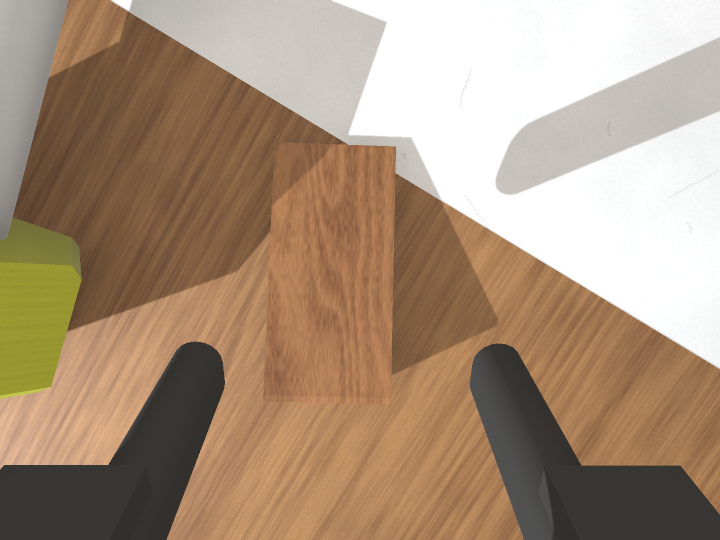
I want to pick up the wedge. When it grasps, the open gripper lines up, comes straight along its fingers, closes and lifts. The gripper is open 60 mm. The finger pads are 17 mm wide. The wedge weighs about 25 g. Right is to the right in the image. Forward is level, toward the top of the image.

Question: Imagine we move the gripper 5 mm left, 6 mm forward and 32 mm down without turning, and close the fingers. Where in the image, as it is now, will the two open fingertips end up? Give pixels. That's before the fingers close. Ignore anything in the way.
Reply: [232, 314] and [428, 316]

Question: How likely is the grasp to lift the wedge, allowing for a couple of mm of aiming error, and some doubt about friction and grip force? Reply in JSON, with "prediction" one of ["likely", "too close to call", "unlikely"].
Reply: {"prediction": "unlikely"}
